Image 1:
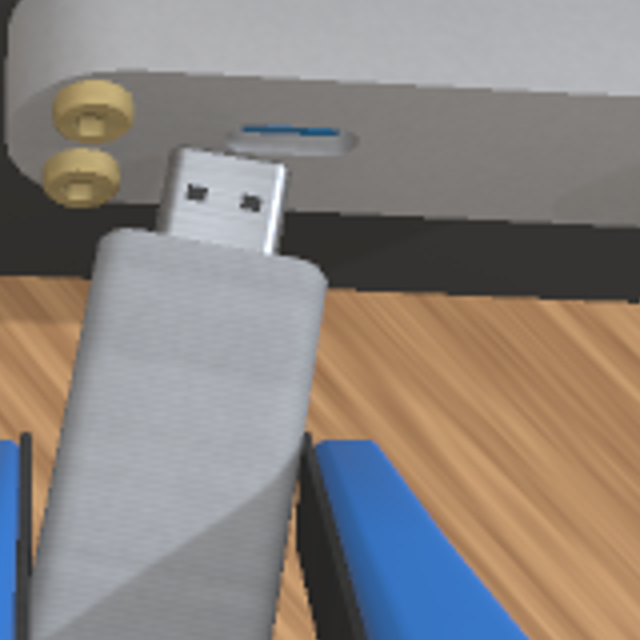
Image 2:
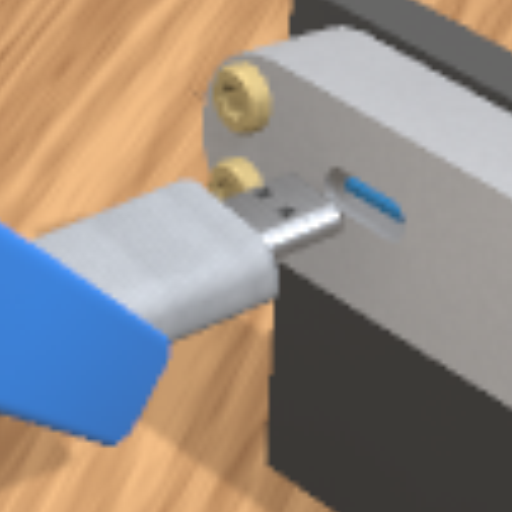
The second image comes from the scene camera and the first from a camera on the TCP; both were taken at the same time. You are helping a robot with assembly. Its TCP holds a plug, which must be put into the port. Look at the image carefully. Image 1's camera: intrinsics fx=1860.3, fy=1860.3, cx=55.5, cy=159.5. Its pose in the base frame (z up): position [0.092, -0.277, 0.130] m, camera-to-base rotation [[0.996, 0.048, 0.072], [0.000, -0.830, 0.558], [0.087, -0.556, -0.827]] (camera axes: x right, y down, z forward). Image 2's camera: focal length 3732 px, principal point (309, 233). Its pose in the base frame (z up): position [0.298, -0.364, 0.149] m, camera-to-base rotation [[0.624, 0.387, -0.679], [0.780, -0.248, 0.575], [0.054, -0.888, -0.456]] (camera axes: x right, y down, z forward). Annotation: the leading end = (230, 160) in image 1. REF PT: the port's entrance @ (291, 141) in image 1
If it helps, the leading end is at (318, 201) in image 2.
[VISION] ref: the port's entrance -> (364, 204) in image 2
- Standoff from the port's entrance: 1.0 mm

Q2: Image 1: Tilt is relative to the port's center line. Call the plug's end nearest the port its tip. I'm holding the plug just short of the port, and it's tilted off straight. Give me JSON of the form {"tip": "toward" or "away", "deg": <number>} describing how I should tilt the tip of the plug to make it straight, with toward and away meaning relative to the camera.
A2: {"tip": "away", "deg": 10}

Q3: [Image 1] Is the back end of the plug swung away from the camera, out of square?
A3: Yes
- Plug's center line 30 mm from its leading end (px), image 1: (151, 602)
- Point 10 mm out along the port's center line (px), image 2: (255, 239)
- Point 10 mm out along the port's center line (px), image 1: (302, 268)

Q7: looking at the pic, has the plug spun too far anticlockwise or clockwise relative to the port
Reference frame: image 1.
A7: anticlockwise

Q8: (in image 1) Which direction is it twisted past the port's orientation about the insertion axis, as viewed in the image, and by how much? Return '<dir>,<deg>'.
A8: counterclockwise,5
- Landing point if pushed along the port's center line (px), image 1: (230, 147)
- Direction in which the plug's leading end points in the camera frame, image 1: [0.20, -0.91, 0.37]

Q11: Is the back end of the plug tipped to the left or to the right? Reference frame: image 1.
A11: left

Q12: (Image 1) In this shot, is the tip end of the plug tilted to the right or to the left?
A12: It's tilted to the right.
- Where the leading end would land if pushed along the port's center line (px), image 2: (328, 197)
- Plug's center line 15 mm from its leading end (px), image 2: (135, 276)

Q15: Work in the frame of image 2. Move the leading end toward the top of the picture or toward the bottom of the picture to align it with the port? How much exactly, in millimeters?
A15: Down, 1.3 mm

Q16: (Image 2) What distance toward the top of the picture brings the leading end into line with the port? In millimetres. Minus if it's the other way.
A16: -1.3
